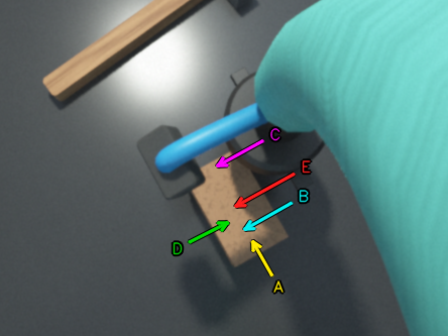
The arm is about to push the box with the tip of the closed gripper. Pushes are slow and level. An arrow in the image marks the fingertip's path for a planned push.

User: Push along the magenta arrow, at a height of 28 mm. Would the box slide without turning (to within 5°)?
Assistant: No.
